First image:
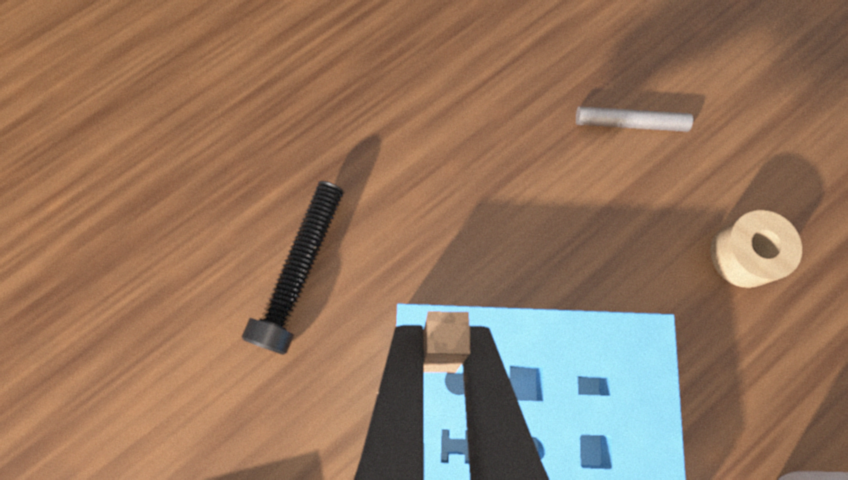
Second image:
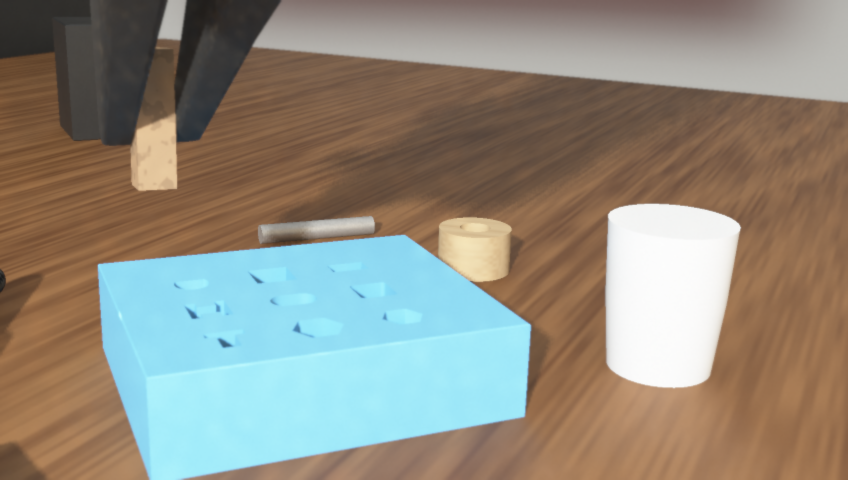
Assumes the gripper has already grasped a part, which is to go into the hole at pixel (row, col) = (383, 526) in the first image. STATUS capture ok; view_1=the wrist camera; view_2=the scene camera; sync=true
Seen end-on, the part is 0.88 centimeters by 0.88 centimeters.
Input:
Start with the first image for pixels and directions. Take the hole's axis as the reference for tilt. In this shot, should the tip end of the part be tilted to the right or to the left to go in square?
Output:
It should be tilted to the right.
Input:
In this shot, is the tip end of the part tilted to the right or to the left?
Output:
It's tilted to the left.
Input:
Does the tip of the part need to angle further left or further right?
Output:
Further right
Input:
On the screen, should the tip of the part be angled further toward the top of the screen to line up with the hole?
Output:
Yes
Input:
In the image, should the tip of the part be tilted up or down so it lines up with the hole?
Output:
up
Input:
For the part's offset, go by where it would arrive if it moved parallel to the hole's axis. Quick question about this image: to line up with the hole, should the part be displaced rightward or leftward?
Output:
It should be displaced rightward.
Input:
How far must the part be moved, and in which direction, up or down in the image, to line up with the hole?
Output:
6.4 mm down
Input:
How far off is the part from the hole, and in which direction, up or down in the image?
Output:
6.4 mm up
